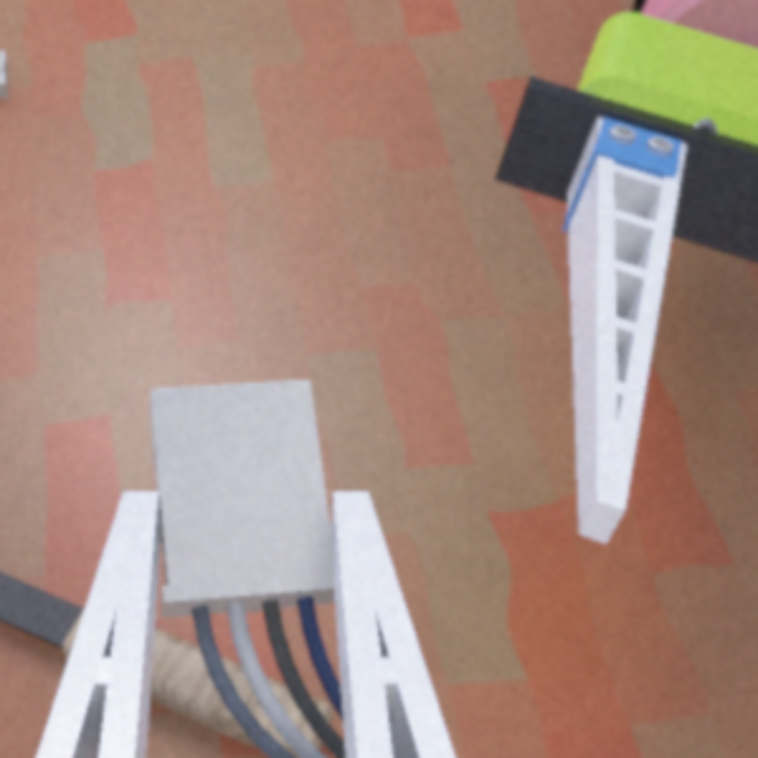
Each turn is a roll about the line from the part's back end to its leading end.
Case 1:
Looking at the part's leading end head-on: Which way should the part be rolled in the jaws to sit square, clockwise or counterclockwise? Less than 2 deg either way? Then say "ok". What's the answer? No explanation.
Clockwise
